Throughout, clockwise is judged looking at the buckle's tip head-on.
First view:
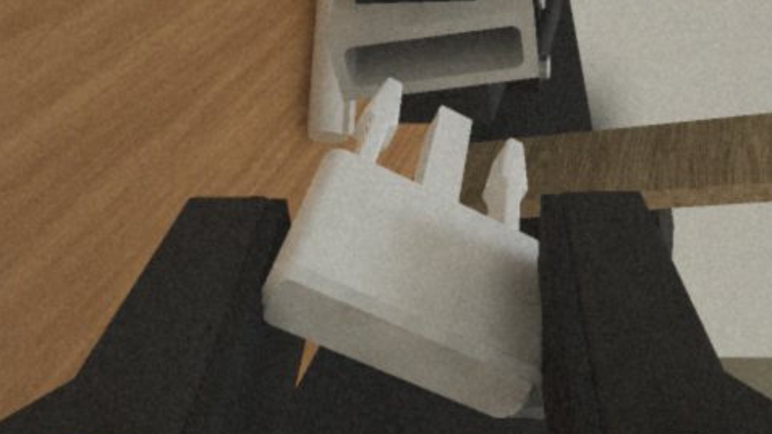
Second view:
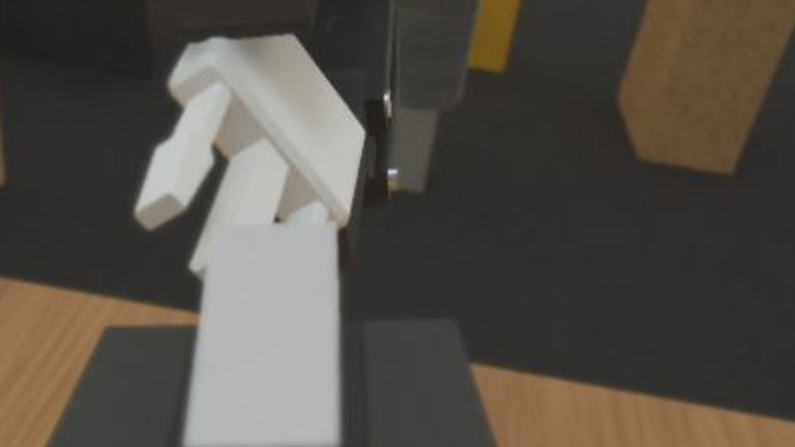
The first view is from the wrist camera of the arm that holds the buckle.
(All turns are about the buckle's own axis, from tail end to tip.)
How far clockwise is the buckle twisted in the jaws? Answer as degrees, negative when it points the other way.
-28
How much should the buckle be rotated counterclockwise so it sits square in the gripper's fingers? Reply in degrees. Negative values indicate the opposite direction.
-28
